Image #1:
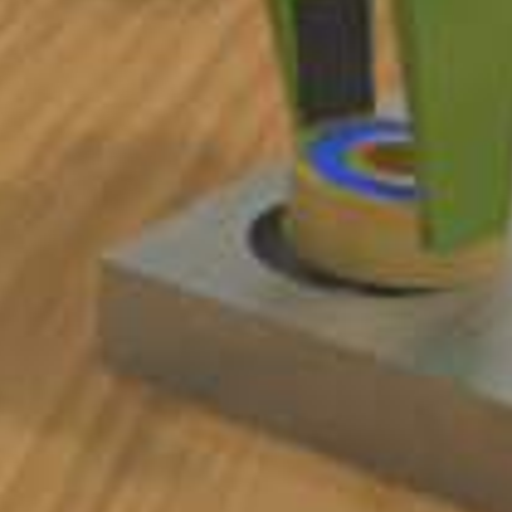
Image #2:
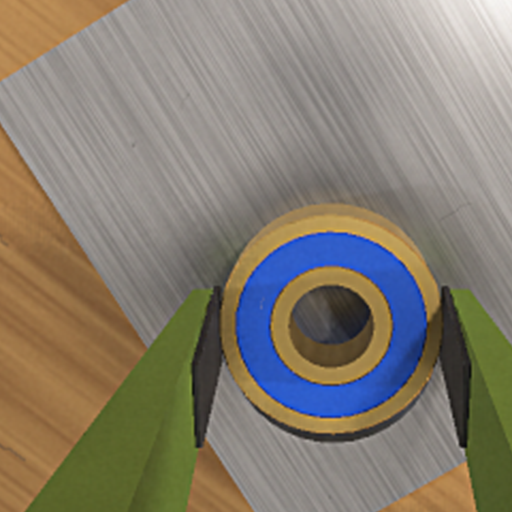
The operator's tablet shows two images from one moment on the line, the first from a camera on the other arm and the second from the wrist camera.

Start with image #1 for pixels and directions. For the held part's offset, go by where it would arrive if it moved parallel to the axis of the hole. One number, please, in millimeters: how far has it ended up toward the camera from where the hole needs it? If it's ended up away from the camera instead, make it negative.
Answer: -4 mm

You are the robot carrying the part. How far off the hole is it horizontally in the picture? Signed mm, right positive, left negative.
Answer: +5 mm

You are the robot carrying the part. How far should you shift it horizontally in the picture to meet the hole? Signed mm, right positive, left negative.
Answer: -5 mm
